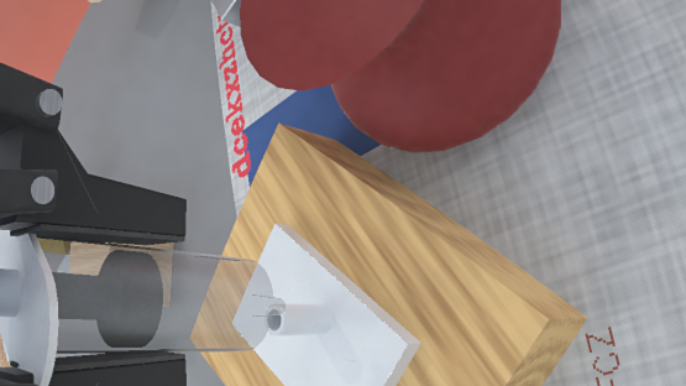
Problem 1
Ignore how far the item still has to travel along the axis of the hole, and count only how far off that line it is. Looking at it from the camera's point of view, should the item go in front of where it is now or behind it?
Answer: behind
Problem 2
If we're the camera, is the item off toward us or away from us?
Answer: toward us
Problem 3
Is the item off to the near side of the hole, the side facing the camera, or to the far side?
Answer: near
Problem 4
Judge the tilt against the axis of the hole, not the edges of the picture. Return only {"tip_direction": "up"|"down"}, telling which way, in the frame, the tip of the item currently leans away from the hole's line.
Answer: {"tip_direction": "down"}
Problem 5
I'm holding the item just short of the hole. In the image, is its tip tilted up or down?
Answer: Down
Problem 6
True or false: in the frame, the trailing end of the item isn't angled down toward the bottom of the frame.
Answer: True
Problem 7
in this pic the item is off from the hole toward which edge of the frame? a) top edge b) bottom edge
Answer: a
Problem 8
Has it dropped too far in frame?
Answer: No
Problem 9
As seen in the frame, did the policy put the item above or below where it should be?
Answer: Above
